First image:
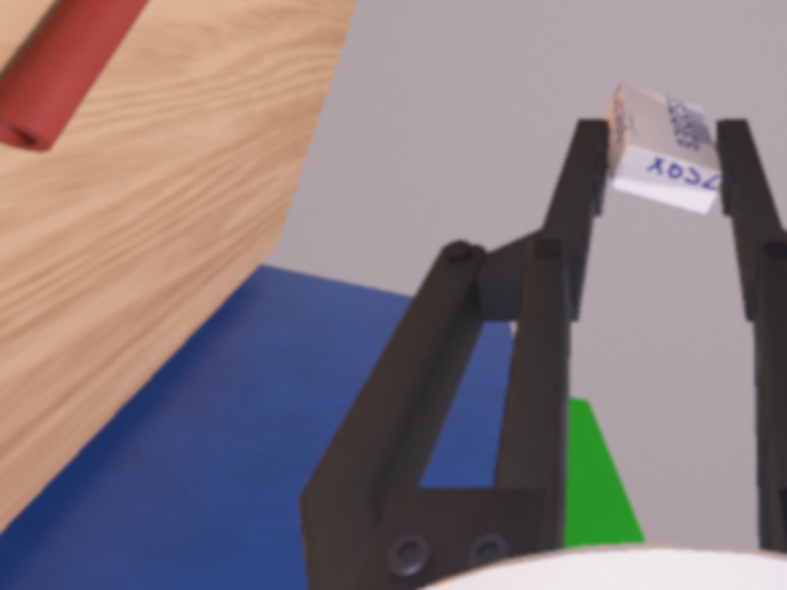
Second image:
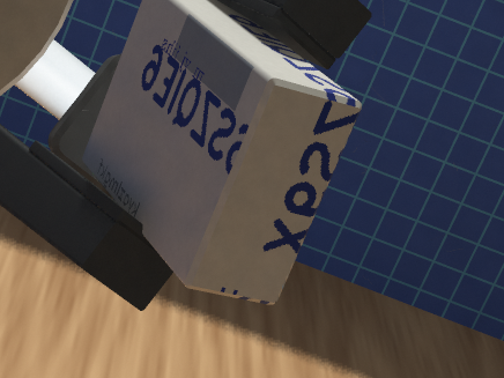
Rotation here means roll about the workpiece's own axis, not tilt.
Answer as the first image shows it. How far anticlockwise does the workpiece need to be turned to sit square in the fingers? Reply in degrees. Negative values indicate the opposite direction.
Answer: 22
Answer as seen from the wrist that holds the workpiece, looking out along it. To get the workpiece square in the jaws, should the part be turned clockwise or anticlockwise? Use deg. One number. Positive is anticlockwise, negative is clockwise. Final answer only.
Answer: 22
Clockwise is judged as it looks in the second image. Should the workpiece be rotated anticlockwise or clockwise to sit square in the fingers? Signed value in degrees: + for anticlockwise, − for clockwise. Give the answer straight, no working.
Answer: -22
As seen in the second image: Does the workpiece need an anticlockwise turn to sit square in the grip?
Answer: No
